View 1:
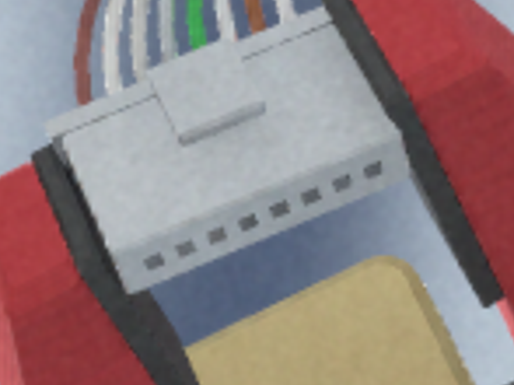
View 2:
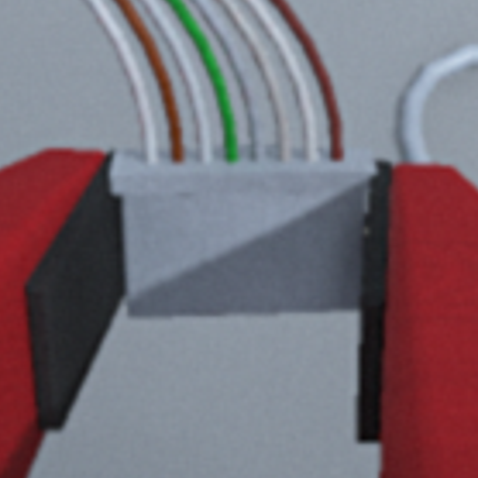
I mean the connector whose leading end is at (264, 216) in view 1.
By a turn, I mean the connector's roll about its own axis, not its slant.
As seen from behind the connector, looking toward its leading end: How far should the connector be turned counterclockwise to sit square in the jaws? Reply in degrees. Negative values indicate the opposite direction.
-8
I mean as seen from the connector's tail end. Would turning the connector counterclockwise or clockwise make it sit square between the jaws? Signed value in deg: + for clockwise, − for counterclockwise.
8
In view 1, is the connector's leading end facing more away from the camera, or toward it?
toward
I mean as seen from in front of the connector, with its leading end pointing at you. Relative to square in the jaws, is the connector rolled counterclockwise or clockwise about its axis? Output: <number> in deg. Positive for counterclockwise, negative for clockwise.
-8
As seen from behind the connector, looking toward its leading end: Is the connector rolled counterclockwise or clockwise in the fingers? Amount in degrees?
8° counterclockwise
